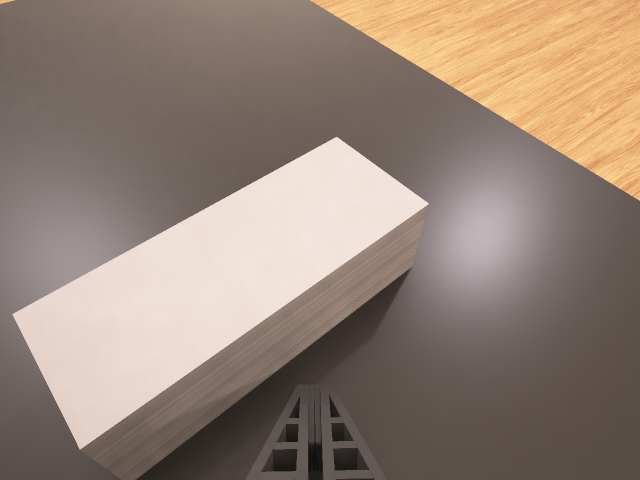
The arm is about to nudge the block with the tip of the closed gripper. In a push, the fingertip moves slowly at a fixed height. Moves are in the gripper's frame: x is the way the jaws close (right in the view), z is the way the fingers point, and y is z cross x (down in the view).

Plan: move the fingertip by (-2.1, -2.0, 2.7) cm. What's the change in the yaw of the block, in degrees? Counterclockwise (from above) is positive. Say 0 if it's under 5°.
0

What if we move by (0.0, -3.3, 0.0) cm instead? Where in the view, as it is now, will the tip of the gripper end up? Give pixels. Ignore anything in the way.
(313, 308)

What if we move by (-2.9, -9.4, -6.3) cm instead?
(147, 124)

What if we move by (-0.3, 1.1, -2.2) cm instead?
(305, 467)

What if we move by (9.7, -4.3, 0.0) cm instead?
(600, 276)

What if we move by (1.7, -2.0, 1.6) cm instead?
(357, 324)
